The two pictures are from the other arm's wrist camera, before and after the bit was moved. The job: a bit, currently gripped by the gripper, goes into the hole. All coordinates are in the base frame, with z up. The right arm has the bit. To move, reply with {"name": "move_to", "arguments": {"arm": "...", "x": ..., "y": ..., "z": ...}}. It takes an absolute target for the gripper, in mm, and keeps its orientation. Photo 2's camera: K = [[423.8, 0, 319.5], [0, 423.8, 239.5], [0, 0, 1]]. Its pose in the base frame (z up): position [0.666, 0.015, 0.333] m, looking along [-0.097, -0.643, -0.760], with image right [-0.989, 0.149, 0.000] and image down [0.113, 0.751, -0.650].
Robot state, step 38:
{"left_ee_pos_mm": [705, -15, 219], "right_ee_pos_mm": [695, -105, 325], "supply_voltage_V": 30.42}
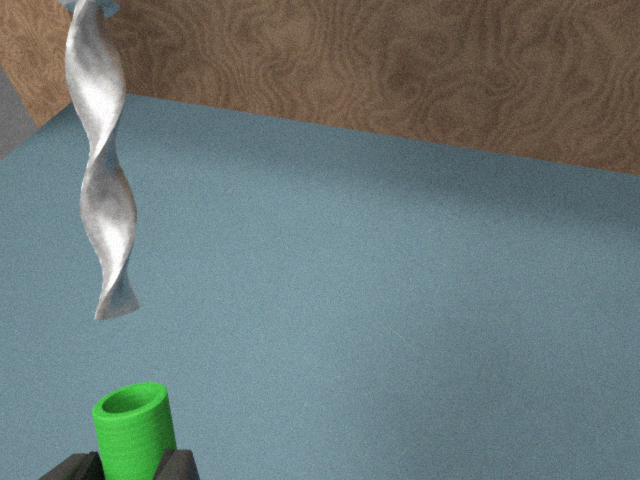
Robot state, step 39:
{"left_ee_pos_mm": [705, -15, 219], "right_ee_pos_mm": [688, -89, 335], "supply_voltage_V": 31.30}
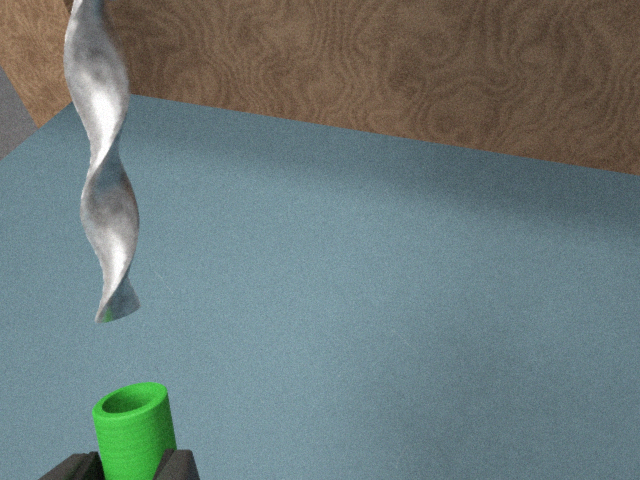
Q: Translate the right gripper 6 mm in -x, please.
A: {"name": "move_to", "arguments": {"arm": "right", "x": 682, "y": -89, "z": 335}}
